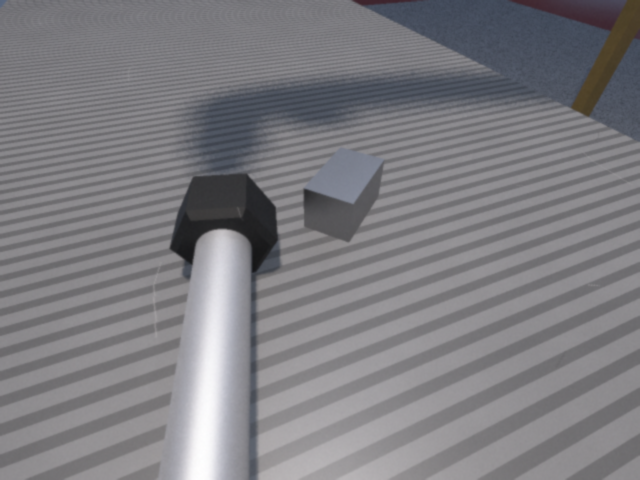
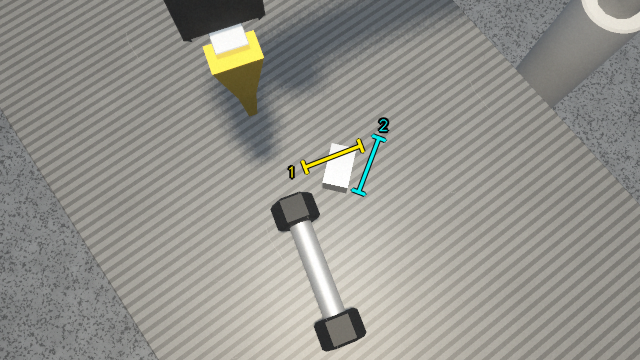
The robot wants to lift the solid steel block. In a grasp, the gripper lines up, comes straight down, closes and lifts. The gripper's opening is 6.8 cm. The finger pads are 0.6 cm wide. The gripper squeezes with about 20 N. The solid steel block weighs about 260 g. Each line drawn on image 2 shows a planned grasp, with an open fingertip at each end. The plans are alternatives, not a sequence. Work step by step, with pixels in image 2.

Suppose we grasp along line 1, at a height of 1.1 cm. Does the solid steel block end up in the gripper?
Open fingertips: (304, 167) and (360, 145)
Way in: clear.
The fingers overlap it by 1.6 cm from their tips.
They meet a corner or a slope.
That's too steep for friction to hold.
Answer: No.

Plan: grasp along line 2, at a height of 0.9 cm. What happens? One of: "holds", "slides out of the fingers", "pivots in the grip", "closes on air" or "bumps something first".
Open fingertips: (358, 192) and (378, 138)
Way in: clear.
Between the pads: nothing. They close 1.0 cm to the side of it.
Answer: closes on air
